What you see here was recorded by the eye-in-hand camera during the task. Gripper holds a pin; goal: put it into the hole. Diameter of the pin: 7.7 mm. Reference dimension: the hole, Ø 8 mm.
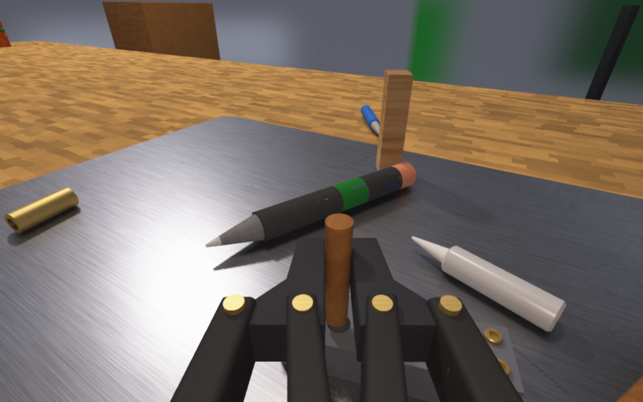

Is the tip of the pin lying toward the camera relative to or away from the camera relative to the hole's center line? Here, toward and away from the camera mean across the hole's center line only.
toward
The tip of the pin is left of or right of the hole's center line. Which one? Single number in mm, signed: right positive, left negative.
-1.0
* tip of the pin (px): (335, 317)
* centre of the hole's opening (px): (338, 322)
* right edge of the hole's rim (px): (350, 323)
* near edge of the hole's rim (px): (338, 333)
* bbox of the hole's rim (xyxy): [327, 313, 350, 333]
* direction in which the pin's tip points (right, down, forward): [-0.01, 0.86, 0.50]
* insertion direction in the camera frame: [-0.01, 0.86, 0.50]
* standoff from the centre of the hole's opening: 3.7 mm
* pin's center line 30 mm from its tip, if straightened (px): (338, 245)
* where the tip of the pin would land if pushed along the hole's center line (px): (335, 324)
